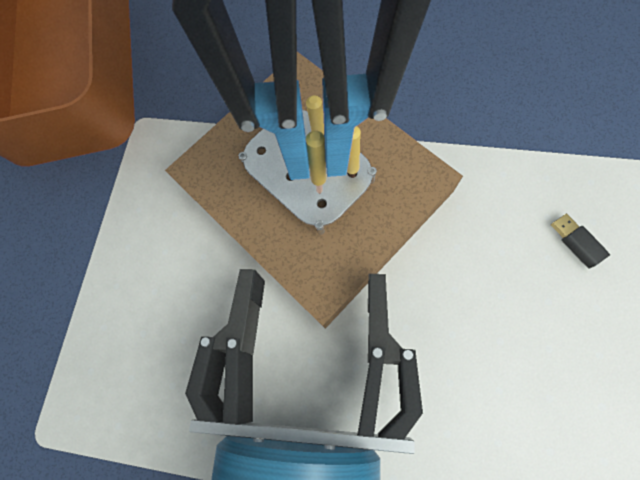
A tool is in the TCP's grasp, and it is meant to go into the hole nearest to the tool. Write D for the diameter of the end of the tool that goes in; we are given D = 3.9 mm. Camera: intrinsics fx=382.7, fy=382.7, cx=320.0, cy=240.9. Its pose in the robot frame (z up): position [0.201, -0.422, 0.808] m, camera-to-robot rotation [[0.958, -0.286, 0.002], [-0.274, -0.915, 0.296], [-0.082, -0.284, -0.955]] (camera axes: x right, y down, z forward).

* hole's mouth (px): (321, 203)
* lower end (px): (319, 194)
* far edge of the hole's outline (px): (320, 198)
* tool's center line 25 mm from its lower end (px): (318, 174)
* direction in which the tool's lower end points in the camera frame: [0.03, 0.29, 0.96]
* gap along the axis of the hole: 13.3 mm
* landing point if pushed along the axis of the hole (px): (321, 202)
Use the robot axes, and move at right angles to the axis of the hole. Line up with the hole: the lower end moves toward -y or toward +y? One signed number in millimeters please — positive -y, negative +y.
0.7
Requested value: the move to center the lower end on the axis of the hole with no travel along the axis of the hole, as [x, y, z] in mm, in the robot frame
[0.0, -0.7, 0.0]
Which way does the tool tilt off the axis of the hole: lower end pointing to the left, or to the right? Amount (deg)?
3° left
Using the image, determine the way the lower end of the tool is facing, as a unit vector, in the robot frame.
[-0.05, 0.00, -1.00]
